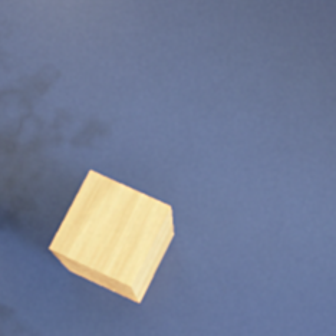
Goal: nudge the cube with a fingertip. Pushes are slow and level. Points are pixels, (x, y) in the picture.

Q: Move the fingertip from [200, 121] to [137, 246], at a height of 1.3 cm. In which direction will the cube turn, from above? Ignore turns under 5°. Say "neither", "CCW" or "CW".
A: CW
